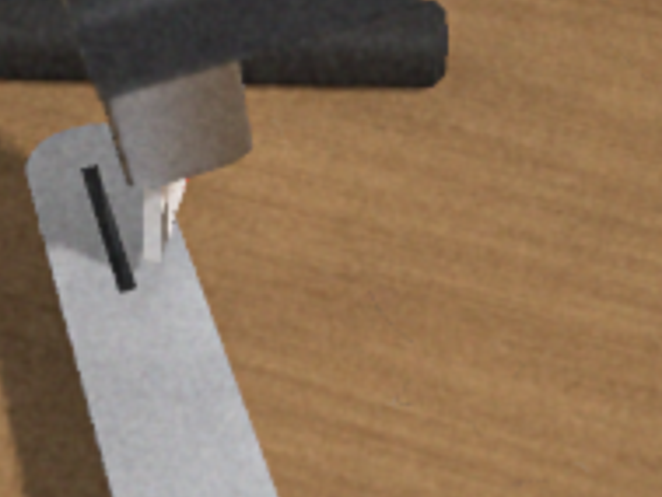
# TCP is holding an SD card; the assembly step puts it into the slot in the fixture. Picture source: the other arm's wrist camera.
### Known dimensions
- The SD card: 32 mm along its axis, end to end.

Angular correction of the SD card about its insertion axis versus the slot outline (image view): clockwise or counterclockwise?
counterclockwise
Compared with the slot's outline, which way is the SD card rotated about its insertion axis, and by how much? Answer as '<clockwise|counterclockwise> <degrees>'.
clockwise 27.9
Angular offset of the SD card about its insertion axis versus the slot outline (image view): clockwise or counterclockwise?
clockwise
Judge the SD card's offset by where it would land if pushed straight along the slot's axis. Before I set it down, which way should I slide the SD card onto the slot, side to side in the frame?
Left
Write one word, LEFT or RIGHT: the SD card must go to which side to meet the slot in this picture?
LEFT
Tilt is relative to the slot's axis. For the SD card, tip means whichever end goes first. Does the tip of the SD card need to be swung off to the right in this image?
Yes.
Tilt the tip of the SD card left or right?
Right
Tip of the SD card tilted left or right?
Left
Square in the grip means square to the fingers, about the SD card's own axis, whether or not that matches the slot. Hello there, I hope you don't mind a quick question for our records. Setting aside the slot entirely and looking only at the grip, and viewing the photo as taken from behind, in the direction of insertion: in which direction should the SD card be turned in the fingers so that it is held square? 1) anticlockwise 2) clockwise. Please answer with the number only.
1
